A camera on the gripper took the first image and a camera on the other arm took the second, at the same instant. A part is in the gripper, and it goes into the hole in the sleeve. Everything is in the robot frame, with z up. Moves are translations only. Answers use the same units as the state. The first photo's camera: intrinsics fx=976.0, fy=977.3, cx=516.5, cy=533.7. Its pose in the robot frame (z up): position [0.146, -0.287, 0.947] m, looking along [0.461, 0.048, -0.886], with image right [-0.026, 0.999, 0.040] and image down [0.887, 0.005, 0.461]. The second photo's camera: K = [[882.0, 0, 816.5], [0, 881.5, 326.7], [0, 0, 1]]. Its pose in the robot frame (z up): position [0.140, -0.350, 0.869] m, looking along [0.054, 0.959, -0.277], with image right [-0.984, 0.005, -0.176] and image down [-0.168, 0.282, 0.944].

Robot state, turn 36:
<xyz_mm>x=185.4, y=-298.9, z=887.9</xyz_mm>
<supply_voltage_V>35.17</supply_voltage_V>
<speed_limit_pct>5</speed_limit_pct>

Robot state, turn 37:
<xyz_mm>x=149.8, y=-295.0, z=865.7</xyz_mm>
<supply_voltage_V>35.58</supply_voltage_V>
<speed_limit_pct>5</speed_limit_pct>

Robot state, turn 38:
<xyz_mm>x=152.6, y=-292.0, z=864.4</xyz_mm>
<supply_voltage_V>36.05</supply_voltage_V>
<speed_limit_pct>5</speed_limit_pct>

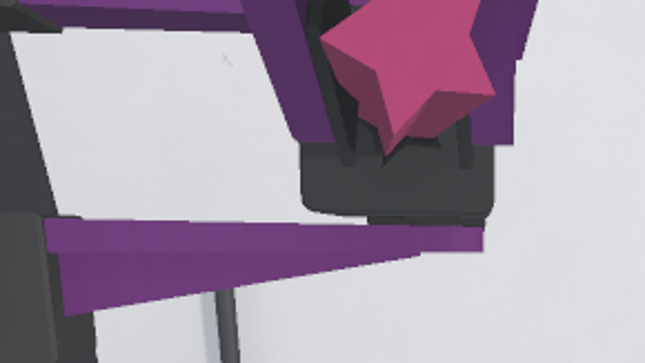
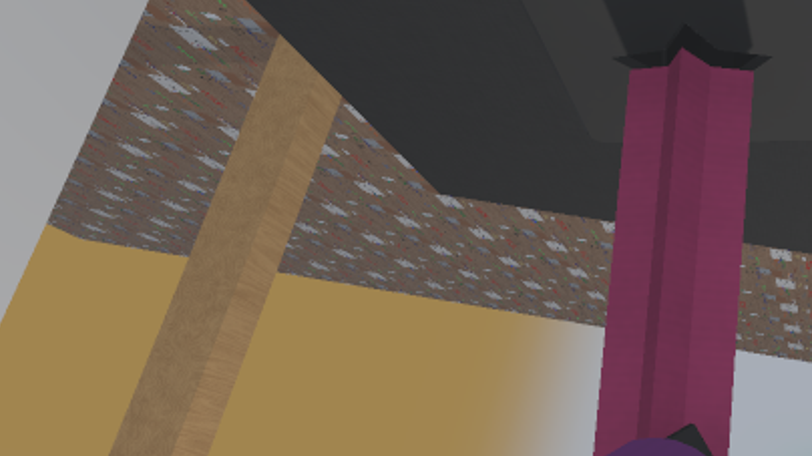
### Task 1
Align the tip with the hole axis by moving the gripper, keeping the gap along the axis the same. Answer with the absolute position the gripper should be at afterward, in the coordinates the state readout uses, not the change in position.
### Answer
x=152.6, y=-292.0, z=864.4
